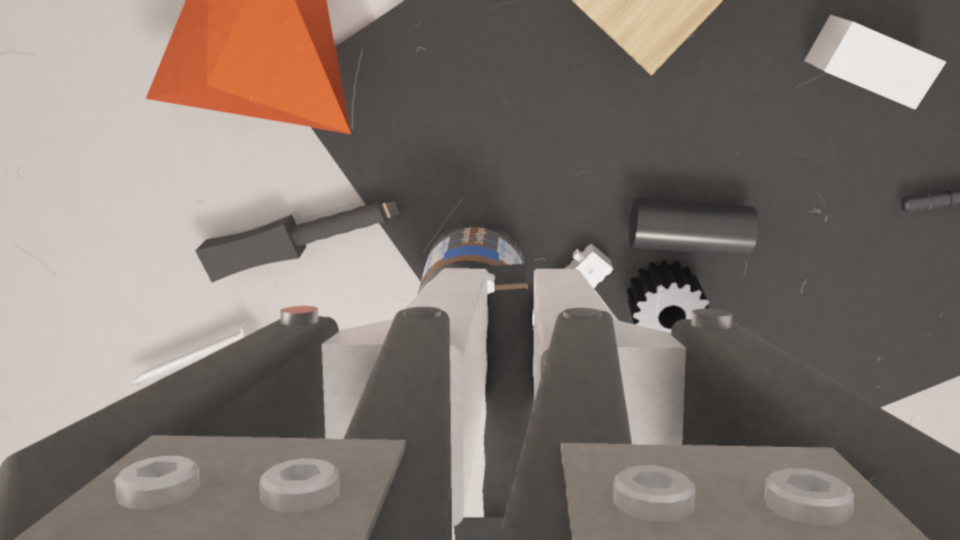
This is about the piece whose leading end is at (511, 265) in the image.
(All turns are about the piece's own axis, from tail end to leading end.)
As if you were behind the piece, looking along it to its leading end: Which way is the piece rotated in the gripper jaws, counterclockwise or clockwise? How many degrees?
12° counterclockwise
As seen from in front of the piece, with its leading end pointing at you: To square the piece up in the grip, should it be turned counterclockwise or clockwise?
counterclockwise
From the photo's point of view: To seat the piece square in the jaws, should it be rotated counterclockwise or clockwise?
clockwise
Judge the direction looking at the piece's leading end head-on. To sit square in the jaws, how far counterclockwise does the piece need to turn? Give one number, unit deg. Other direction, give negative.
12
